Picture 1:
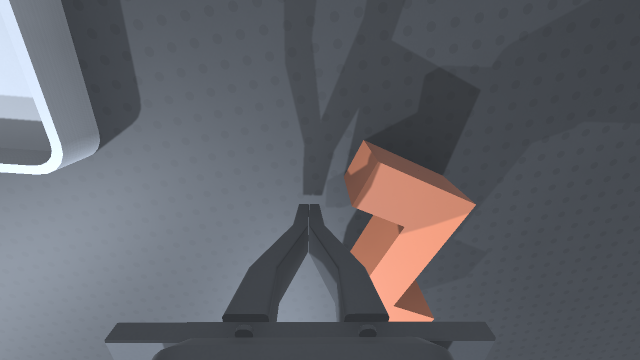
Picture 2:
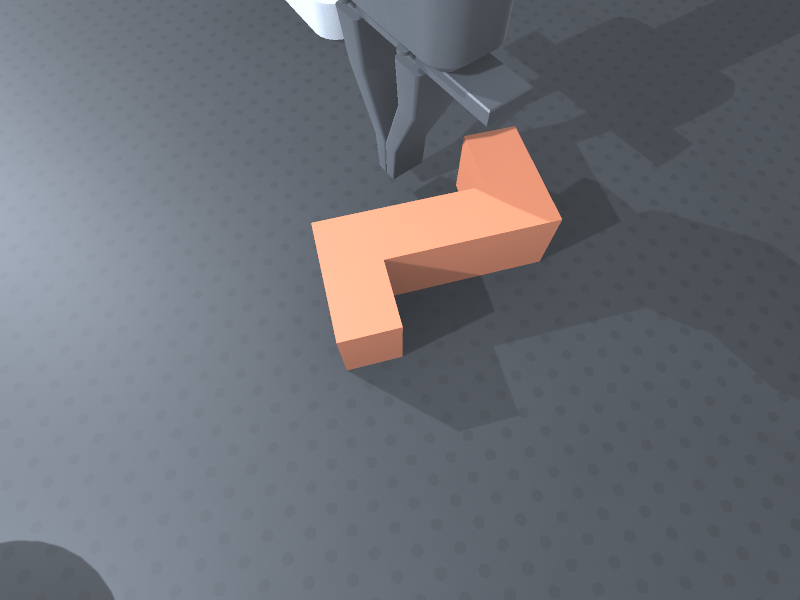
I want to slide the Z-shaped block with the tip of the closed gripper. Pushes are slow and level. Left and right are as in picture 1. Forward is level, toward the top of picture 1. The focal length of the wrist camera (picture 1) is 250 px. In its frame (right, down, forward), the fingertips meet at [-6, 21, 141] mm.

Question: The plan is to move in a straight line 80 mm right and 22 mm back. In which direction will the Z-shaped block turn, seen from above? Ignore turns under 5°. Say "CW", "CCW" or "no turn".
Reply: CW

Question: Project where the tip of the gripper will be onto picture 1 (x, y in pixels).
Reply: [440, 246]
